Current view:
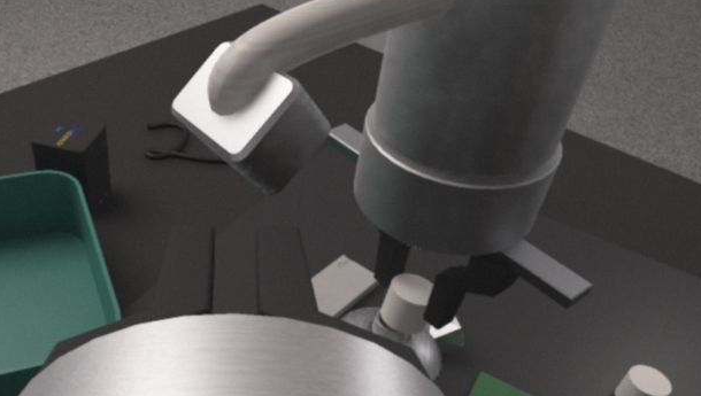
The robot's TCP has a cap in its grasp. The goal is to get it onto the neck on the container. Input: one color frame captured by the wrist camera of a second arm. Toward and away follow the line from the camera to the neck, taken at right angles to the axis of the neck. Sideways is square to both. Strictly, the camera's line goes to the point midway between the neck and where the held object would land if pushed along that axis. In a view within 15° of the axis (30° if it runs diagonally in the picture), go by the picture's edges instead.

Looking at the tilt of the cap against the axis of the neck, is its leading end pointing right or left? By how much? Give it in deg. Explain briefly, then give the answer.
Leading end at [403, 318]
10 mm back along its center line: [409, 303]
If it were straight, that would be at [407, 303]
The difference has a component of 1.2 px right
At about 2.16 px/mm, that's 1.2 / 2.16 = 0.6 mm
Its upper end leans asin(0.6 / 10) = 3° that way, so its leading end points left
=> 3° left

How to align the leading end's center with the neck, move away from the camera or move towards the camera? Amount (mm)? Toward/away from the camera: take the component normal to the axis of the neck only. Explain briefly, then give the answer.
Leading end at [403, 318], neck at [394, 318]
Gap along the axis ≈ 5.5 mm
Pushed straight on, it lands at [400, 325]
Its miss has a component of 4.6 px towards the camera
Scale that way ≈ 1.41 px/mm
Offset = 4.6 / 1.41 = 3.3 mm
=> 3.3 mm away

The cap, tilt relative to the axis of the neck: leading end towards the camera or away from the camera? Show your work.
Leading end at [403, 318]
10 mm back along its center line: [409, 303]
If it were straight, that would be at [407, 303]
The difference has a component of 1.4 px away from the camera
At about 1.41 px/mm, that's 1.4 / 1.41 = 1.0 mm
Its upper end leans asin(1.0 / 10) = 6° that way, so its leading end points towards the camera
=> Towards

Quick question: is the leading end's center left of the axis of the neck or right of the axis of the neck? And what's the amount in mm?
4.0 mm right

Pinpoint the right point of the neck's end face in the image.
[412, 324]

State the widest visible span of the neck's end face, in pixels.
38

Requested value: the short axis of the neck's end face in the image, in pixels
26

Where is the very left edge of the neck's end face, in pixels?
[376, 312]

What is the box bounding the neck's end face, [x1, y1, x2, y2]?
[375, 305, 412, 332]

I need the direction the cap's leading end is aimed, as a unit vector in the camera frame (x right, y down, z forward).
[-0.14, 0.79, 0.60]

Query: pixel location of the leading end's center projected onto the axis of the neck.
[396, 311]
